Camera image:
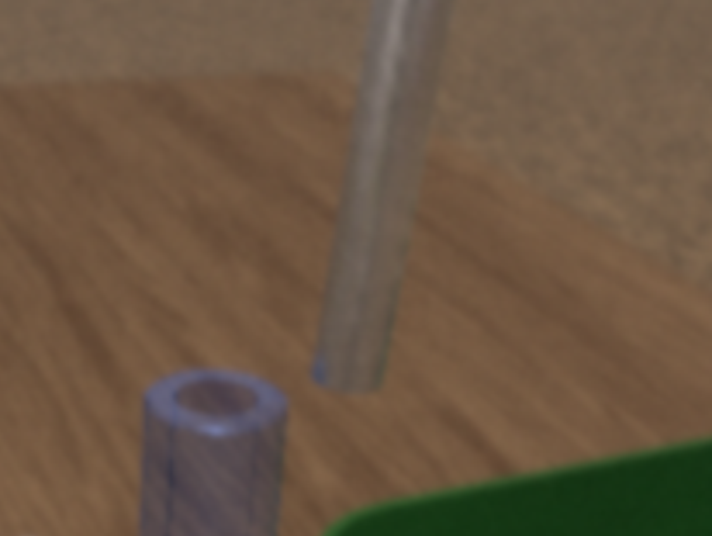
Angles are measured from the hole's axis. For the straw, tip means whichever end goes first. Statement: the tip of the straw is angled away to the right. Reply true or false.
false

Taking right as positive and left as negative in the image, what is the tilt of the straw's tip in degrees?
-4°

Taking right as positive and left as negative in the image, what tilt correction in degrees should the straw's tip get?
4°

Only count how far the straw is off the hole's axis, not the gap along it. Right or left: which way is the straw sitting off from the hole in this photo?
right
